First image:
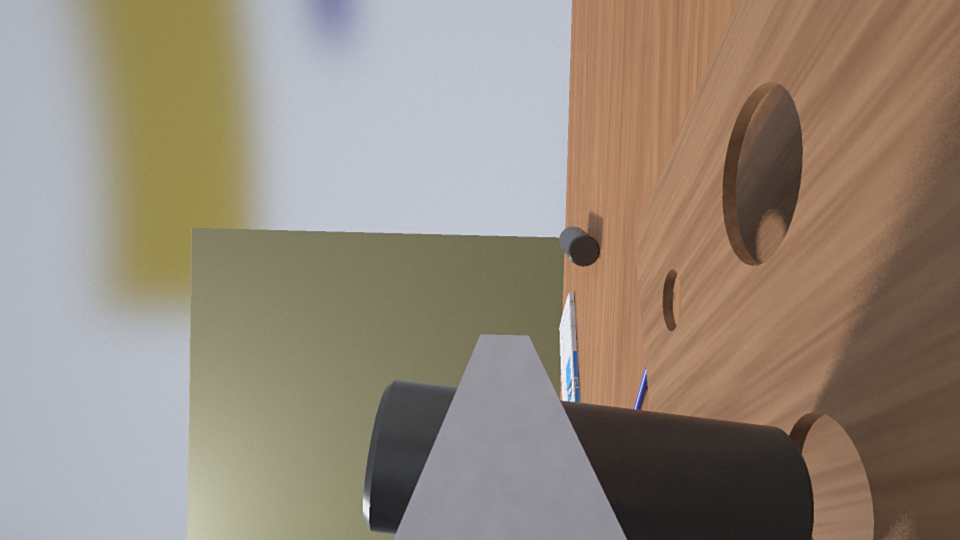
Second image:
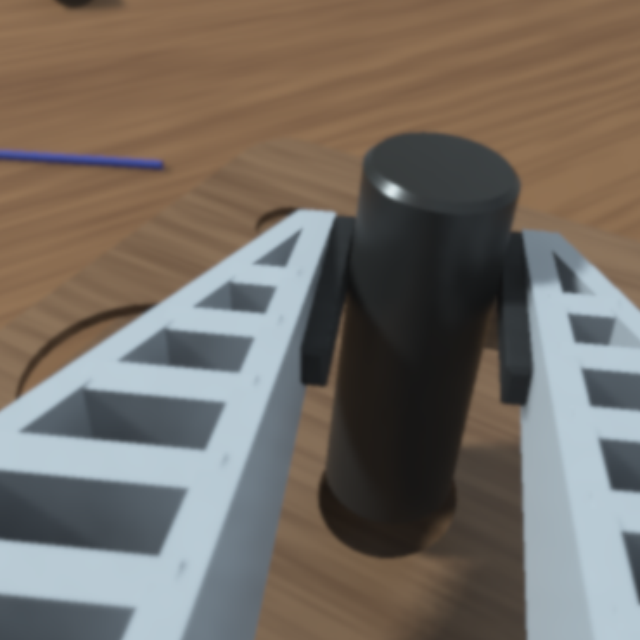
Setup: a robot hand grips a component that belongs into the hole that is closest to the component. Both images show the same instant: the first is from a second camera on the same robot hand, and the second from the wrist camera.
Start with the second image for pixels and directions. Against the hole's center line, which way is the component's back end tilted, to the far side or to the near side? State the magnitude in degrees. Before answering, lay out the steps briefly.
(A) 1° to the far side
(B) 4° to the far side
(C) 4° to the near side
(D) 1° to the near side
If it were straight, the component would be seen about 37° from end-on
It's seen about 41° from end-on
Its back end leans 41 - 37 = 4° to the far side, so its tip points to the near side
Answer: B
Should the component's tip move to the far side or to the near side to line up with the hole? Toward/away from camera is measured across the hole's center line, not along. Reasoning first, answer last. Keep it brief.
The second image: tip at [388, 471], hole at [387, 491]
The first image: tip at [778, 501], hole at [822, 495]
Let g be the gap along the axis, d the offset away from the second image's camera, and s the offset to the right in the second image
s ≈ 0.0 mm
In the second image it looks 2.3 mm out along the axis: 0.59 g + 0.81 d = 2.3
In the first image it looks 4.3 mm out along the axis: 0.89 g + 0.24 d - 0.4 s = 4.3
Solving: g = 5.1 mm, d = -0.8 mm
Answer: Far side
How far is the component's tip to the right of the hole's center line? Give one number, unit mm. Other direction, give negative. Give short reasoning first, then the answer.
Tip at [388, 471], hole at [387, 491]
Gap along the axis ≈ 5.0 mm
Pushed straight in, it lands at [386, 497]
Its miss has a component of 0.4 px left
Scale that way ≈ 7.96 px/mm
Offset = 0.4 / 7.96 = 0.1 mm
Answer: -0.1
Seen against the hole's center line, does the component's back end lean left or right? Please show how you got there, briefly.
Tip at [388, 471]
30 mm back along its center line: [424, 271]
If it were straight, that would be at [401, 280]
The difference has a component of 21.8 px right
At about 9.68 px/mm, that's 21.8 / 9.68 = 2.3 mm
Its back end leans asin(2.3 / 30) = 4° that way, so its tip points left
Answer: Right
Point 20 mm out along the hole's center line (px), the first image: [635, 490]
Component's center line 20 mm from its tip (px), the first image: [591, 478]
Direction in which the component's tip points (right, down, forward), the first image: [0.99, 0.12, 0.00]
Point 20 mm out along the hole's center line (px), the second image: [395, 379]
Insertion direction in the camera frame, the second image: [-0.06, 0.86, 0.51]
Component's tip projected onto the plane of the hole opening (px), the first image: [825, 503]
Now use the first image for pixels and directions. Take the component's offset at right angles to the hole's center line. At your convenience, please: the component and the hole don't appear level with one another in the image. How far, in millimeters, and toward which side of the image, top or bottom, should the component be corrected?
Toward the top, 0.7 mm
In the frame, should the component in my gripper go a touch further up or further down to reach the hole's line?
up
